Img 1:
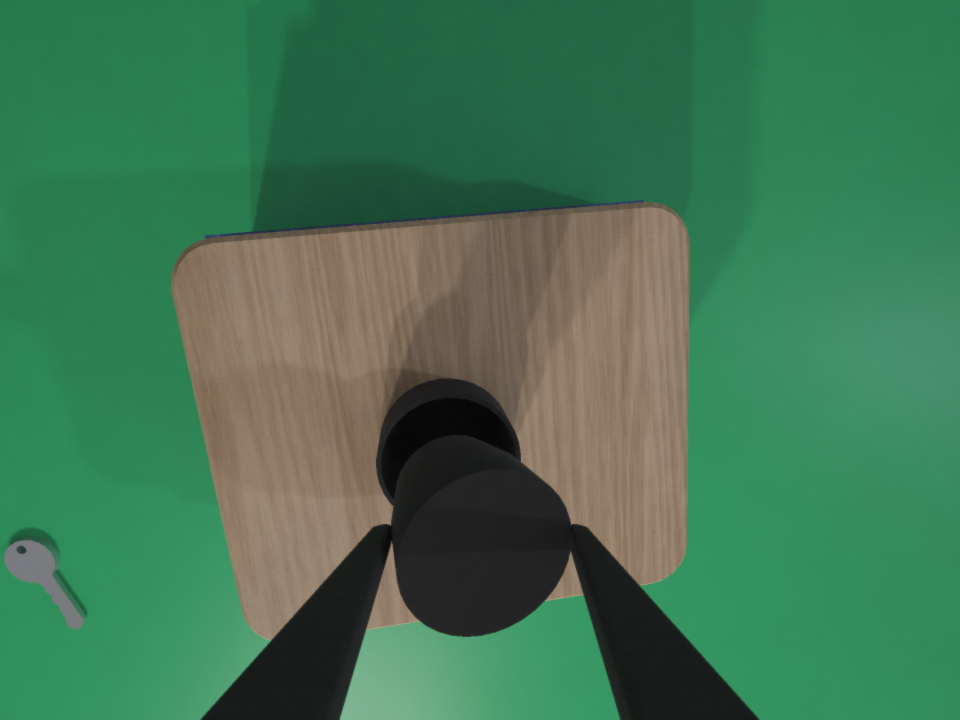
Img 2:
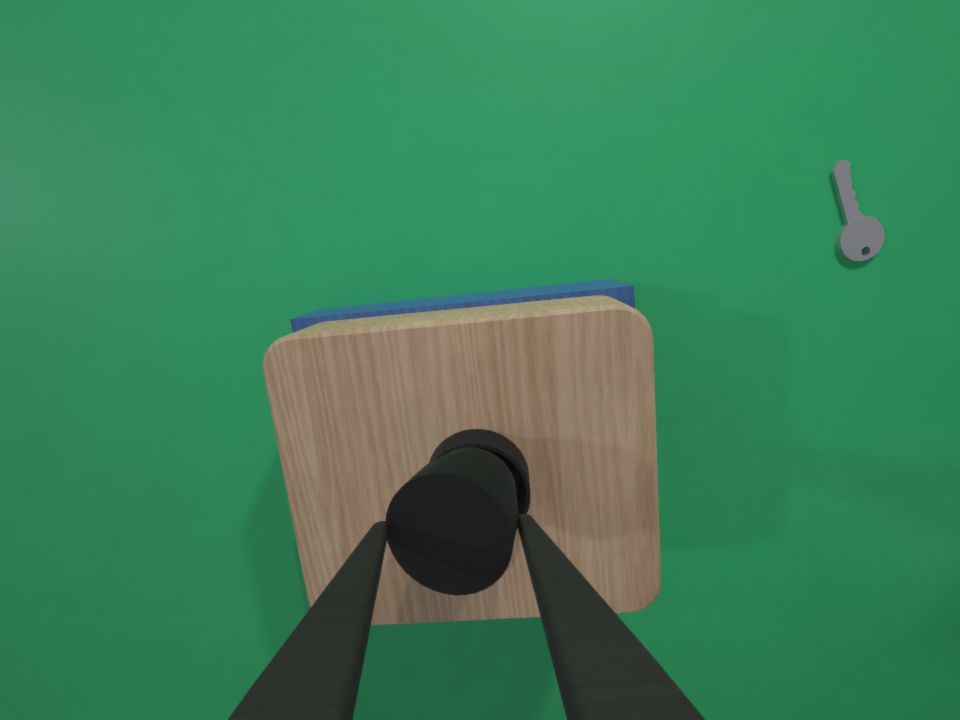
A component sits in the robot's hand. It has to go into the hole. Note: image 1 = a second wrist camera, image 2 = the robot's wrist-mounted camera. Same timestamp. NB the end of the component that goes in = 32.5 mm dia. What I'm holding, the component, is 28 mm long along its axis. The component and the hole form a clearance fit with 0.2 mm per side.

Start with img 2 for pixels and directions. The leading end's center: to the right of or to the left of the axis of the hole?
Left
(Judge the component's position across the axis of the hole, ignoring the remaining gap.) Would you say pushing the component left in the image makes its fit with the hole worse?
Yes
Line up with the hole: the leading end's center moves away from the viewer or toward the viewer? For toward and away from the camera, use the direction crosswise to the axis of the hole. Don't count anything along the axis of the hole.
Away
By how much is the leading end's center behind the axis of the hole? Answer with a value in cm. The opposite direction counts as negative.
-0.47
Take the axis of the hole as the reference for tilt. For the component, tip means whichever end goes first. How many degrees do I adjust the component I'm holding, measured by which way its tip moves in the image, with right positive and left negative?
-10°
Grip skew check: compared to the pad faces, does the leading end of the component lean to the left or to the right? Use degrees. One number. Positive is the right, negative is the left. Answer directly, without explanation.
+17
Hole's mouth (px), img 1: (449, 462)
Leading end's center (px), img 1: (451, 487)
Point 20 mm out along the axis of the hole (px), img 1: (456, 502)
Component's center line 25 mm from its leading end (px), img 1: (483, 546)
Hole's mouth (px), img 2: (475, 495)
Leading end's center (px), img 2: (473, 487)
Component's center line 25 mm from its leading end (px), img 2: (450, 529)
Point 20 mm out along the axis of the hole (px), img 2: (470, 529)
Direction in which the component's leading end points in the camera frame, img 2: [0.23, -0.20, 0.95]
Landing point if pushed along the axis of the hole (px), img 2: (474, 481)
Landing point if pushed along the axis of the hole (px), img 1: (450, 480)
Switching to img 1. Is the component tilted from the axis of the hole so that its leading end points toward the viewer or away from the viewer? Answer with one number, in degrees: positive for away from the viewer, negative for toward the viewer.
-2
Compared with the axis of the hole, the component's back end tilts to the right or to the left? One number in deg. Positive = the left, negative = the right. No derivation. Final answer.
-10
